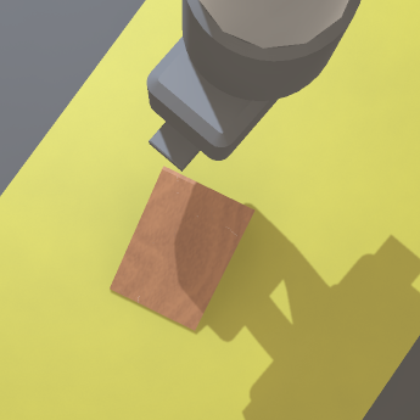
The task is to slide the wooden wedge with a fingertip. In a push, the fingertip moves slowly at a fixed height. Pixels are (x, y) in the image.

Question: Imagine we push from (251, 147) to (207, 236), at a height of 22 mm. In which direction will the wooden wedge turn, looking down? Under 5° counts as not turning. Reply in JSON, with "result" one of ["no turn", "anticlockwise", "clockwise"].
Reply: {"result": "clockwise"}
